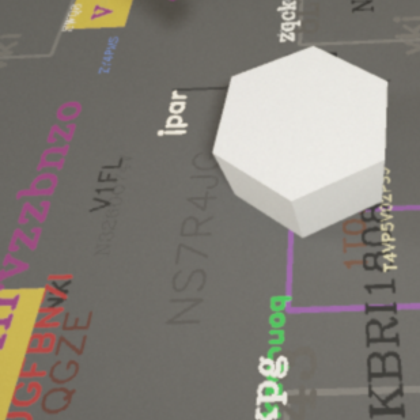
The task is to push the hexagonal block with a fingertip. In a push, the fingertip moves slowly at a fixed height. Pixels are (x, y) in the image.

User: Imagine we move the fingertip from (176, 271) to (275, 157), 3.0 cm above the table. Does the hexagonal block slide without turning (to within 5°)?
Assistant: Yes
